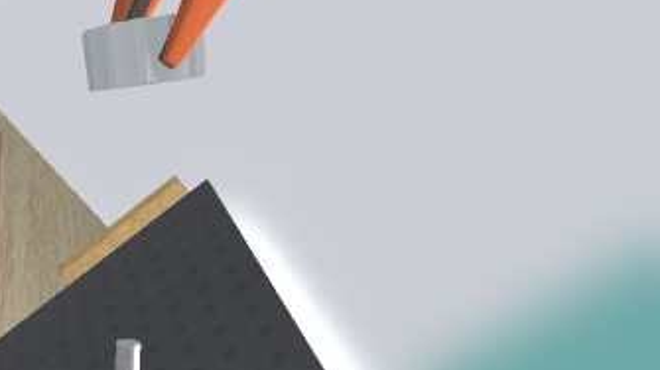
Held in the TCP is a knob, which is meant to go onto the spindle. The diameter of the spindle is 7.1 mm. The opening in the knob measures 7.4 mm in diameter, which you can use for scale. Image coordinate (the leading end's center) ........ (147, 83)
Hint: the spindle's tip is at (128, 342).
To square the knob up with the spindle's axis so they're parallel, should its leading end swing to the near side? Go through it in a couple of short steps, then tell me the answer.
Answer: If it were straight, the knob would be seen about 96° from end-on
It's seen about 91° from end-on
Its rear end leans 96 - 91 = 5° to the near side, so its leading end points to the far side
So: Yes

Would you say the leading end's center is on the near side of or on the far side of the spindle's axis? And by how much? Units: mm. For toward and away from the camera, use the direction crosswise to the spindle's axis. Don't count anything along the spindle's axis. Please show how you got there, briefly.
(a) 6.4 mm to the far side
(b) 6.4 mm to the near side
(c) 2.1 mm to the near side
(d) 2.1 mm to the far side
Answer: Leading end at (147, 83), spindle at (128, 342)
Gap along the axis ≈ 70.1 mm
Pushed straight on, it lands at (137, 336)
Its miss has a component of 6.1 px to the far side
Scale that way ≈ 0.96 px/mm
Offset = 6.1 / 0.96 = 6.4 mm
So: a

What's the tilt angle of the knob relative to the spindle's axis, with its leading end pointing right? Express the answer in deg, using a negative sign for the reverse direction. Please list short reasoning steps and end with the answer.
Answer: Leading end at (147, 83)
10 mm back along its center line: (143, 42)
If it were straight, that would be at (148, 42)
The difference has a component of 5.7 px left
At about 3.84 px/mm, that's 5.7 / 3.84 = 1.5 mm
Its rear end leans asin(1.5 / 10) = 9° that way, so its leading end points right
So: 9
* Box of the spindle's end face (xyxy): [116, 339, 140, 346]
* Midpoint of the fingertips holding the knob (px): (134, 71)
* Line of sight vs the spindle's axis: 73°
